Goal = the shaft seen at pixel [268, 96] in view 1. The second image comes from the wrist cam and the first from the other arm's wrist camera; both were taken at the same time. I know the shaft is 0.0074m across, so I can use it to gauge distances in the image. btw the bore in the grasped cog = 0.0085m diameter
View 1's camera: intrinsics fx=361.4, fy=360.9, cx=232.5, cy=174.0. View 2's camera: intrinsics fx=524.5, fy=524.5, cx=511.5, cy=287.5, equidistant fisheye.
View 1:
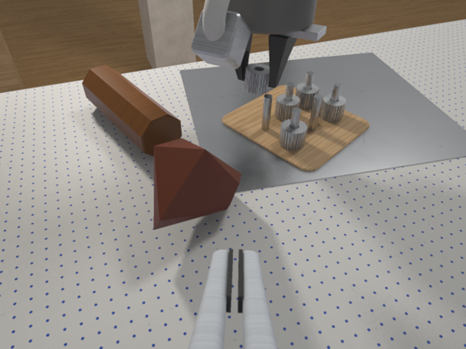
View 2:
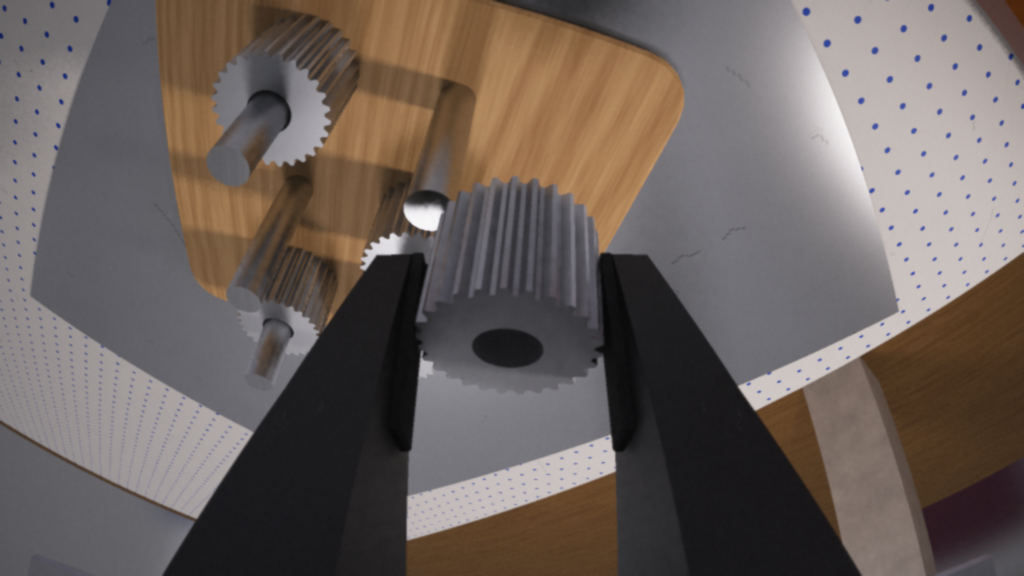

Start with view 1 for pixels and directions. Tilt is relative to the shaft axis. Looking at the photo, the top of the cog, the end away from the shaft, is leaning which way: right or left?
right
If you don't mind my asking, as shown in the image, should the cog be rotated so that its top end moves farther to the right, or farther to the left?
Its top end should move 3° farther to the left.
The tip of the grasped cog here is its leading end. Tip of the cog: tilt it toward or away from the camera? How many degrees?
Away, 2°
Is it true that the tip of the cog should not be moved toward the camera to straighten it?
Yes
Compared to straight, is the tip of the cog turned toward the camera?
Yes
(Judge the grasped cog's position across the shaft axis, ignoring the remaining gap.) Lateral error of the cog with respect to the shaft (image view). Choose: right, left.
Left
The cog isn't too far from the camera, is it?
Yes, it is.
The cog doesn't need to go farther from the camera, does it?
No, it doesn't.
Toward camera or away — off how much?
7.5 mm away from the camera.
